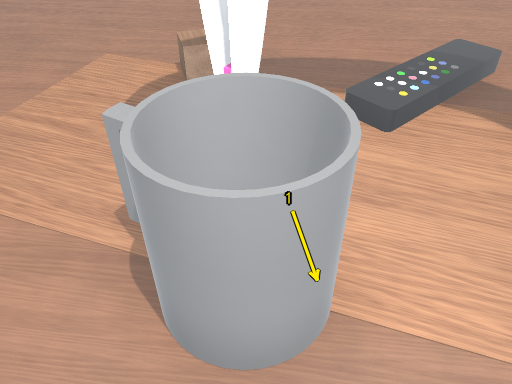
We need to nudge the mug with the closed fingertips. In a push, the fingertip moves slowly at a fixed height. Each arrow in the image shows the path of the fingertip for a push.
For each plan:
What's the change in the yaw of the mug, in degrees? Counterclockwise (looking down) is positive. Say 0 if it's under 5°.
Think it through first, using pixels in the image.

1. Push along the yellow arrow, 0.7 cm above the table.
Center of mass: (233, 226)
Path: (292, 212) to (316, 279)
Looking along the push, its line passes 4.0 cm left of the center of mass.
Pushing on the left turns it clockwise.
Answer: -36
